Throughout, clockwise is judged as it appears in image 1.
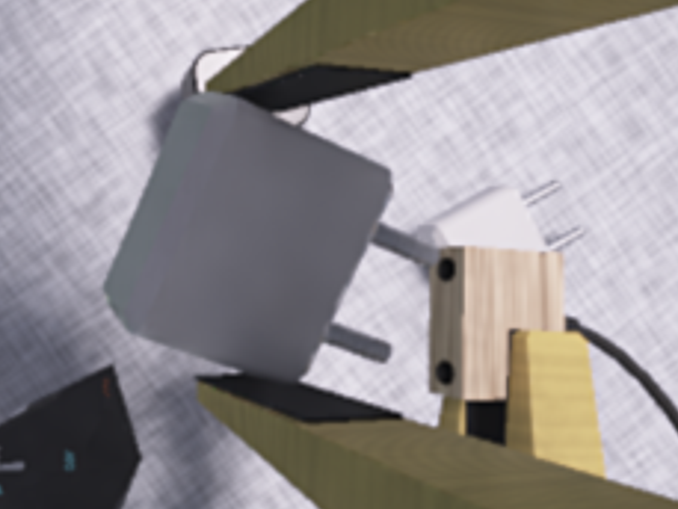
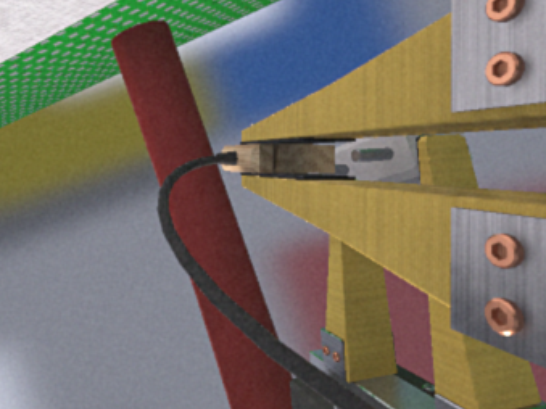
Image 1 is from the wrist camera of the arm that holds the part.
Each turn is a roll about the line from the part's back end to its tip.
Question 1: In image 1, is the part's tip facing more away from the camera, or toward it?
Away
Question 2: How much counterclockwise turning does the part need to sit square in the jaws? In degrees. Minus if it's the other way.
+14
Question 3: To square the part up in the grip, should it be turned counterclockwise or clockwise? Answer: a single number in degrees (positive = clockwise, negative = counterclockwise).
-14
